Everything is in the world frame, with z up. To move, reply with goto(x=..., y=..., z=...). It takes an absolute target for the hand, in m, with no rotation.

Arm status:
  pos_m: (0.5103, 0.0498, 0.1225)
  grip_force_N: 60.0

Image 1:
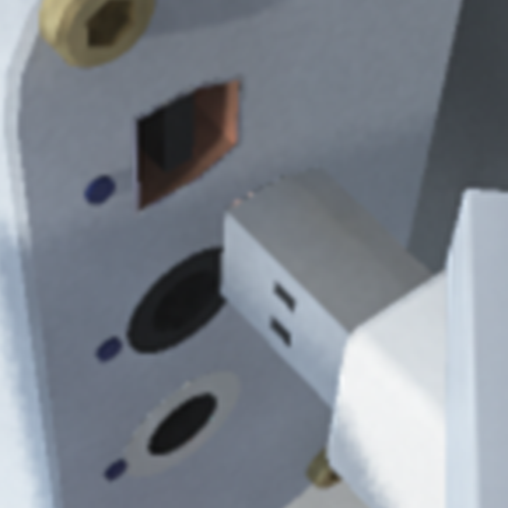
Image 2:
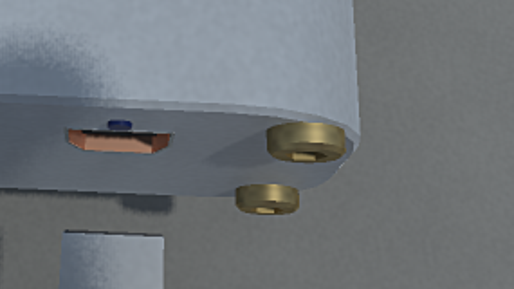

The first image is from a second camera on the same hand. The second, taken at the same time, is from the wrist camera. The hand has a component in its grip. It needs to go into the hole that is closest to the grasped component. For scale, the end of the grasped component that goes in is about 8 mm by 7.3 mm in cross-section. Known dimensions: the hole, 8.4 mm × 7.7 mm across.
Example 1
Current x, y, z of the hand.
(0.5103, 0.0498, 0.1225)
